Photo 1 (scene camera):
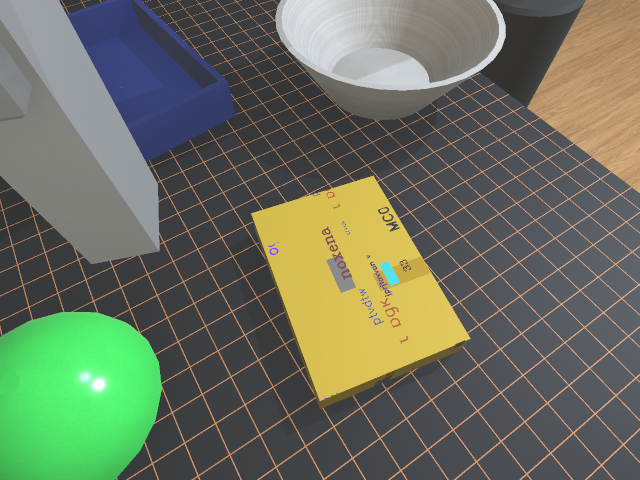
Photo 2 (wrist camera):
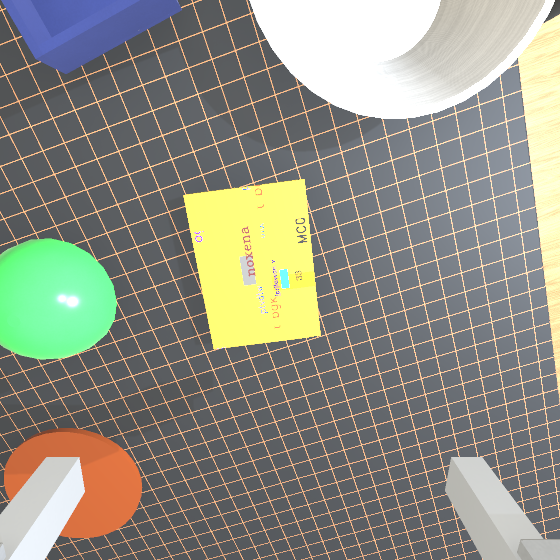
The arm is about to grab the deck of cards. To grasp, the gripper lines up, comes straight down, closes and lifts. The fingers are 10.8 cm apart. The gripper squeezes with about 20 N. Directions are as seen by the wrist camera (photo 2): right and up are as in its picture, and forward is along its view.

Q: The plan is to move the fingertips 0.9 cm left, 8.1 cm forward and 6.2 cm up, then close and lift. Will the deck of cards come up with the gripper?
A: No

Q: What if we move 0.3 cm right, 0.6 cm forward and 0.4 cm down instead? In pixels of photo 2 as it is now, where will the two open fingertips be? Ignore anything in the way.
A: [104, 470] and [445, 470]

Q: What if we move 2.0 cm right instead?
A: [152, 469] and [509, 469]
